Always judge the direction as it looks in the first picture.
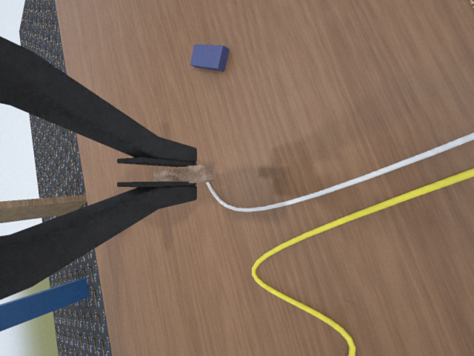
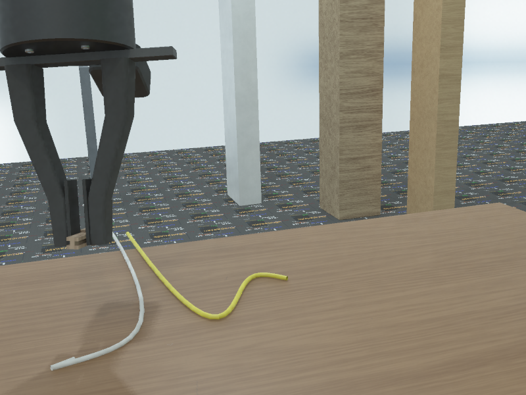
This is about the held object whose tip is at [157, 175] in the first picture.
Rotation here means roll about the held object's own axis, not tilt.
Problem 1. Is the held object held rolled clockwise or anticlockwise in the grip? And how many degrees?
5° anticlockwise
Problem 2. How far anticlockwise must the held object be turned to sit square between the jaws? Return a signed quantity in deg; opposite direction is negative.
-5
